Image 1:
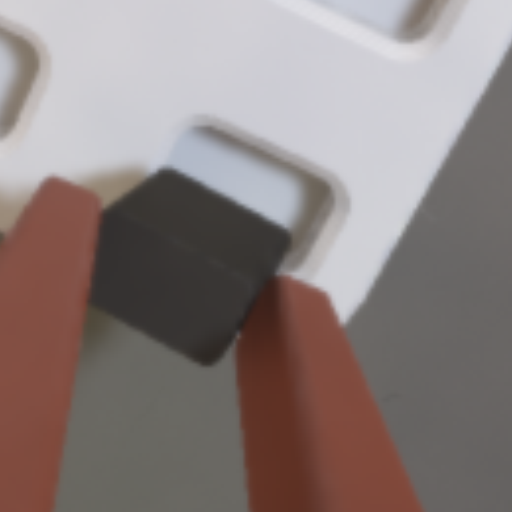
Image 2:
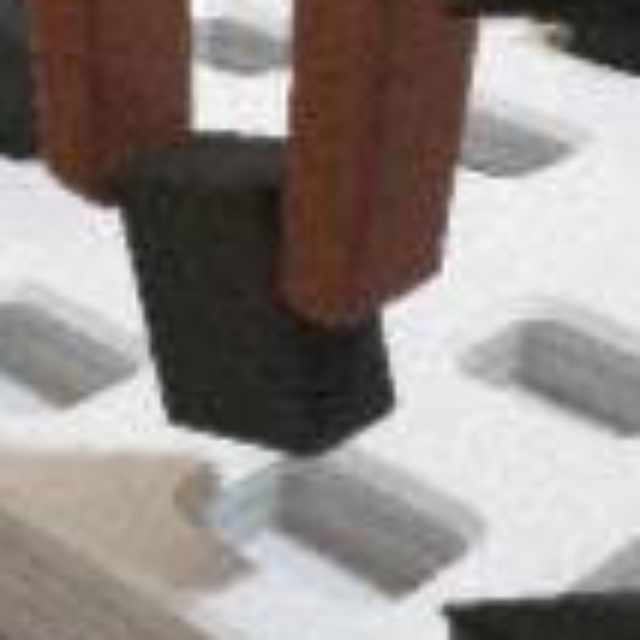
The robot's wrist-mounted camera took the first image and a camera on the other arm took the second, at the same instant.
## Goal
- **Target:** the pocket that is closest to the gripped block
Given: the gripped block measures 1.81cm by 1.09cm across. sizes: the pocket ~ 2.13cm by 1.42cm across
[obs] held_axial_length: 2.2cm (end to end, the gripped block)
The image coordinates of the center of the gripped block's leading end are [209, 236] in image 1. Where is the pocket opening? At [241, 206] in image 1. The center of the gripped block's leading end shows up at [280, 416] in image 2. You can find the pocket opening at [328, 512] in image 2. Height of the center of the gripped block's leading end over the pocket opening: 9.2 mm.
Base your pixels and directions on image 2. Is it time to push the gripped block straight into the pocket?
No. Tilt the gripped block's tail end 9.5° right and 9.6° to the near side, pivoting on its leading end. Move the gripped block 4 mm right. Then slide it straight in.
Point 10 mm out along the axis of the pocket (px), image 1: [241, 233]
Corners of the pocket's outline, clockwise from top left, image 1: [188, 119], [345, 193], [292, 289], [139, 218]
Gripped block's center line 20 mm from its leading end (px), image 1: [164, 282]
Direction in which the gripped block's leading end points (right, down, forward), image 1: [0.27, -0.26, 0.93]
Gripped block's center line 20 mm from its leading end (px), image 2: [233, 182]
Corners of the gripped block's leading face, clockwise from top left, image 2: [157, 425], [252, 373], [408, 407], [313, 464]
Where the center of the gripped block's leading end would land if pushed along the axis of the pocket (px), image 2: [282, 509]
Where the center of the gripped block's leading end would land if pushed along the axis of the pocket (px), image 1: [211, 211]

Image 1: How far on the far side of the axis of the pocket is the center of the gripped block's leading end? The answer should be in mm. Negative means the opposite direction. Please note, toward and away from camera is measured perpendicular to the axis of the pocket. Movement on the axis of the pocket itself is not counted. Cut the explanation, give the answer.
+1
